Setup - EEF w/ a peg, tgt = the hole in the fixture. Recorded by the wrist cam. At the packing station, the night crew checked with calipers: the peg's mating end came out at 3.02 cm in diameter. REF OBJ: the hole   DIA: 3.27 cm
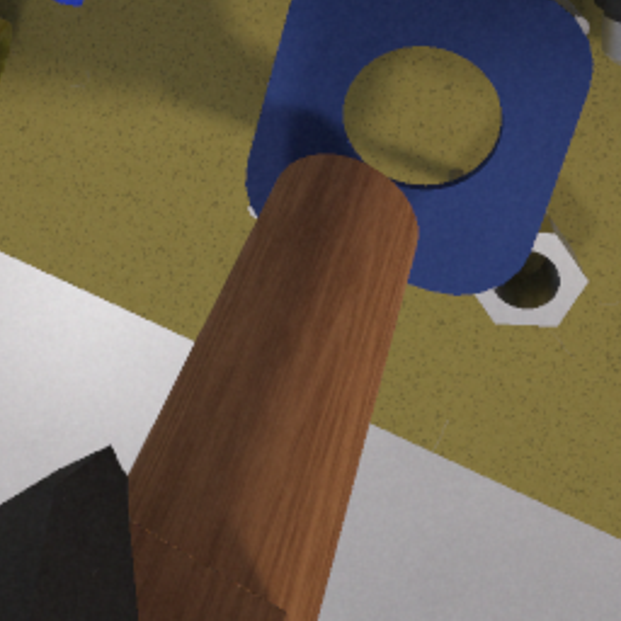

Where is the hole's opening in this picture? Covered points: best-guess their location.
(421, 119)

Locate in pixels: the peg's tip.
(343, 217)

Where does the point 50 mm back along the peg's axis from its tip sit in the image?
(269, 409)

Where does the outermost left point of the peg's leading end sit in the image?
(273, 209)

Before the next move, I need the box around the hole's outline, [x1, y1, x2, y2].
[343, 46, 502, 189]

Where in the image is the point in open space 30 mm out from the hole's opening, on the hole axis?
(439, 190)

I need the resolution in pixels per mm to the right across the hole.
4.9

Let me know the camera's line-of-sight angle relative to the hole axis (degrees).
25 degrees

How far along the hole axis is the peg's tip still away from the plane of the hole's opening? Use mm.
12 mm

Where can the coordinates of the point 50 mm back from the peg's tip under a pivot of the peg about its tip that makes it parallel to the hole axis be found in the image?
(352, 388)

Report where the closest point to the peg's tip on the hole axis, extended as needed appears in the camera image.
(428, 145)

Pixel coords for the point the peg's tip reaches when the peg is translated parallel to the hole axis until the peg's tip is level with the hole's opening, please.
(341, 188)

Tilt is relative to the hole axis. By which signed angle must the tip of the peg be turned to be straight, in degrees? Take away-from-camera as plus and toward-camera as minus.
+6°

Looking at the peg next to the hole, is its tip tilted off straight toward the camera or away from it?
Its tip is tilted off toward the camera.

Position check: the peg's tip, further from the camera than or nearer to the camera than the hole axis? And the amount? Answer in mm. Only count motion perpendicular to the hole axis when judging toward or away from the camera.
further, 15 mm

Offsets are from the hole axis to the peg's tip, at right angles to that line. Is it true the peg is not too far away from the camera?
No

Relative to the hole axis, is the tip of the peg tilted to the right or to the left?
right

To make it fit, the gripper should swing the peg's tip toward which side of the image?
Left

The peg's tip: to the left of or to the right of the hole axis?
left

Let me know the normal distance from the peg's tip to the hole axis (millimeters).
24 mm
